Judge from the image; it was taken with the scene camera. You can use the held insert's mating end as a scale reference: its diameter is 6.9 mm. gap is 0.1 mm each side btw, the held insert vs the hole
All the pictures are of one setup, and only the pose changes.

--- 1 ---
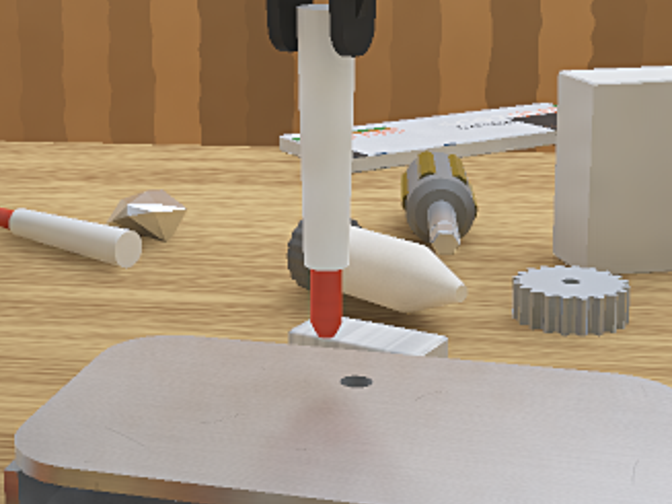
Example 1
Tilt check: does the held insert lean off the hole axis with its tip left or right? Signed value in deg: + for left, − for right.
0

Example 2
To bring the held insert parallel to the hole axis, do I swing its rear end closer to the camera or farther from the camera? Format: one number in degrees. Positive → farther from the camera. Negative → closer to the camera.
0
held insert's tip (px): (326, 335)

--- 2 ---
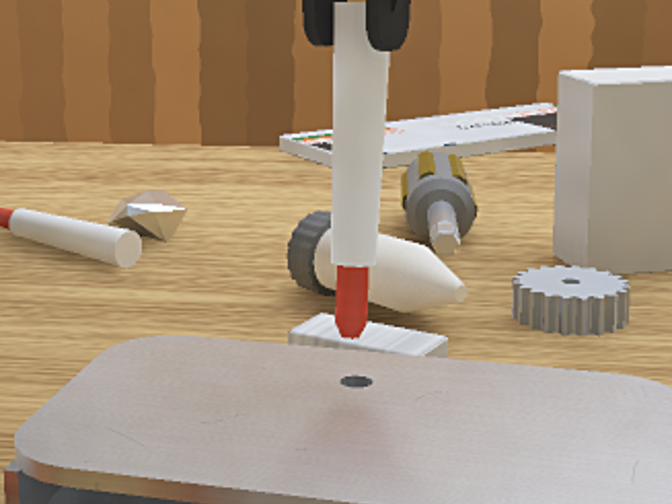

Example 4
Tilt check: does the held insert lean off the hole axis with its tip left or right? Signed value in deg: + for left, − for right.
2

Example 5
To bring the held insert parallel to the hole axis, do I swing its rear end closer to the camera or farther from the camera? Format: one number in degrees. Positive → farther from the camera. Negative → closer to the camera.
-7
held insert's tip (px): (350, 336)

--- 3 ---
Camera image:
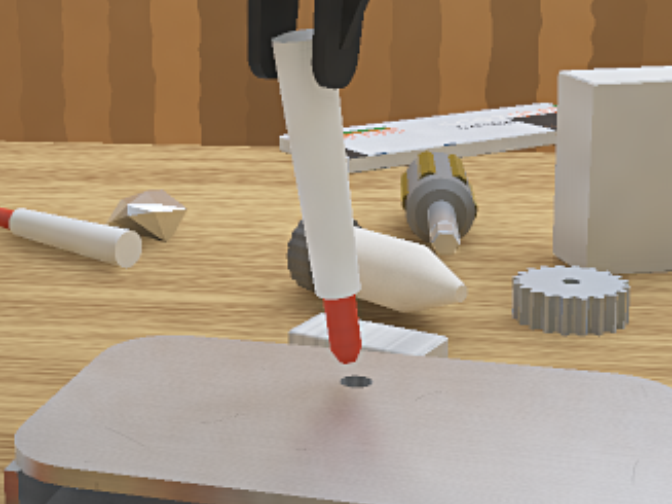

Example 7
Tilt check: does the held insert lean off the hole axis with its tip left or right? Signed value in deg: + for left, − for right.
-8

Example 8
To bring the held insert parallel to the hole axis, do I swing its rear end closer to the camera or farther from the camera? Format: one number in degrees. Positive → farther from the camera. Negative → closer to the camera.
4
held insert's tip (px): (347, 359)

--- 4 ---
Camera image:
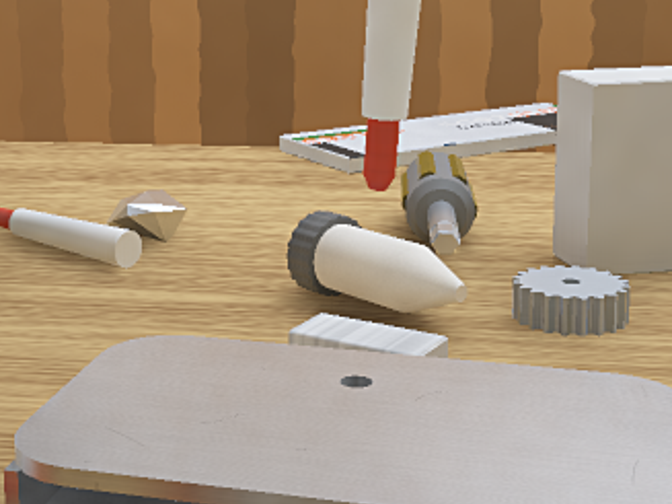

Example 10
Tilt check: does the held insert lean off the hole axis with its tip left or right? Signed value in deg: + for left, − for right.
4

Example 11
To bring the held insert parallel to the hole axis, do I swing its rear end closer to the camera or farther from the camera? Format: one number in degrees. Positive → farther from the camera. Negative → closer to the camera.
2
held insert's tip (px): (377, 188)

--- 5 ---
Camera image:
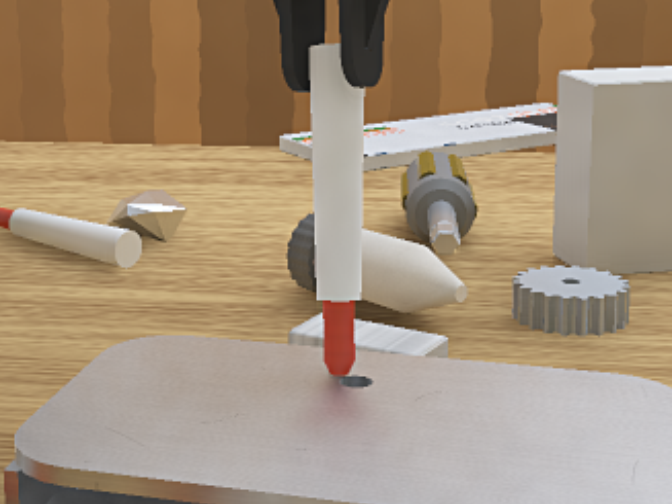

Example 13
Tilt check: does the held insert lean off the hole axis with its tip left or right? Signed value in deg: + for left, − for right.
-1

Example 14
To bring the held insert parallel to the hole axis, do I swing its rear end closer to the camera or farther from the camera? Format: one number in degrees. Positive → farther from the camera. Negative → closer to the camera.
-16
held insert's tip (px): (339, 374)

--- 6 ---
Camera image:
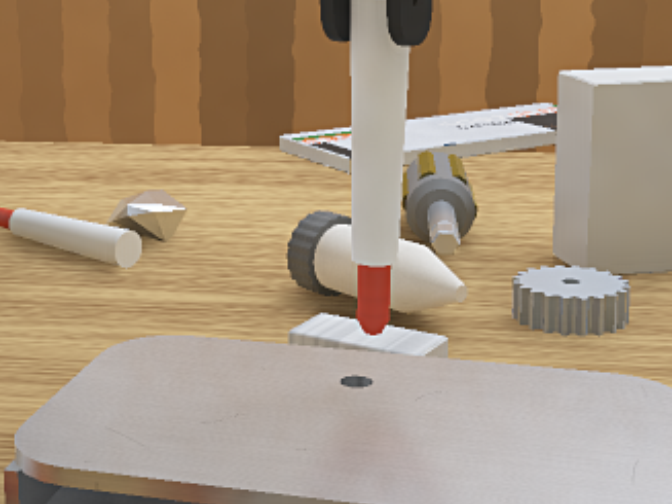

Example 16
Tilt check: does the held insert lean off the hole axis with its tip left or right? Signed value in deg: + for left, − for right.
1

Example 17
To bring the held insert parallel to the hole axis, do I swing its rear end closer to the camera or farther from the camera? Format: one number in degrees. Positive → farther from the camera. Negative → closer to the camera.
1
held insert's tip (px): (372, 331)

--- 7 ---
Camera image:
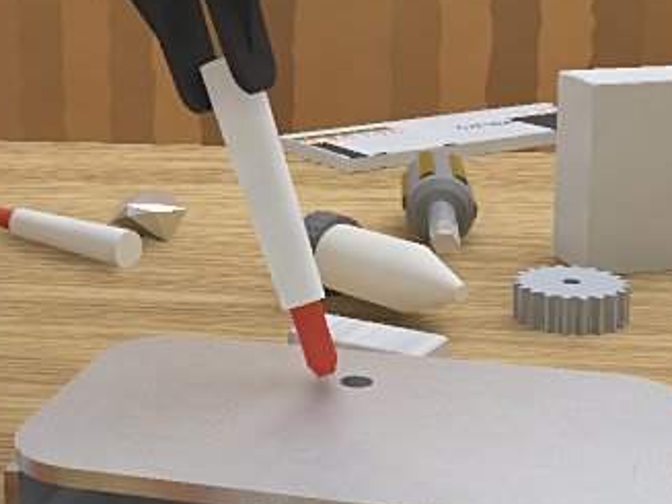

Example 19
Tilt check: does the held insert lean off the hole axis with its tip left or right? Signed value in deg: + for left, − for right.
-18

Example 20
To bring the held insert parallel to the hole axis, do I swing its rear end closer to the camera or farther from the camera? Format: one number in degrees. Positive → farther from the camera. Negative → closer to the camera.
-13
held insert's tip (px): (326, 374)

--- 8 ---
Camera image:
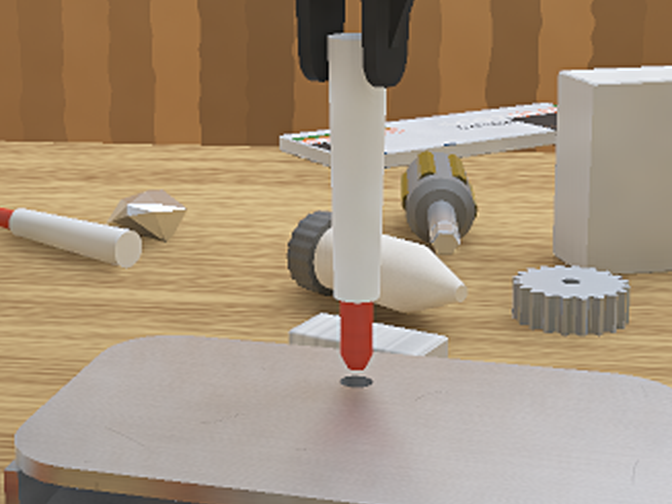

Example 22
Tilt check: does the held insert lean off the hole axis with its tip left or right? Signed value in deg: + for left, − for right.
0

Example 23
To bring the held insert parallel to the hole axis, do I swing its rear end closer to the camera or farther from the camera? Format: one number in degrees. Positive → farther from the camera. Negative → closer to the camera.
0
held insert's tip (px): (356, 367)
